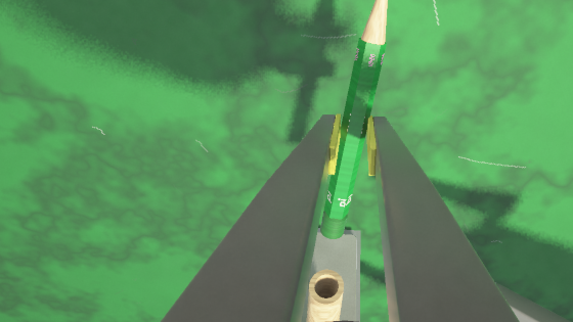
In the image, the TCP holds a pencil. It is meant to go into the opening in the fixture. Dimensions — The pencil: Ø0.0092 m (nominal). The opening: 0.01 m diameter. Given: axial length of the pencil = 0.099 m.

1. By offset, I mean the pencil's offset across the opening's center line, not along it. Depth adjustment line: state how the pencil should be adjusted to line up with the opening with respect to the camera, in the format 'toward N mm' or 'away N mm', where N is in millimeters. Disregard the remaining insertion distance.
toward 2.7 mm
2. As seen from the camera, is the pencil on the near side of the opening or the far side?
far
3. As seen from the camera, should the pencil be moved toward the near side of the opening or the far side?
near
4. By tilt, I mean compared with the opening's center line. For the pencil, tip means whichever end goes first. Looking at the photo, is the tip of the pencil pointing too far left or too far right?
It's pointing too far left.
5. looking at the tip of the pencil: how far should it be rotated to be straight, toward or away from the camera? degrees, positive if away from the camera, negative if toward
+10°
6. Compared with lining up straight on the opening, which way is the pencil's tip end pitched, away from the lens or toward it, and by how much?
Toward the lens, 10°
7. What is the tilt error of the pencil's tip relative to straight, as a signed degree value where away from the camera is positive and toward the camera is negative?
-10°
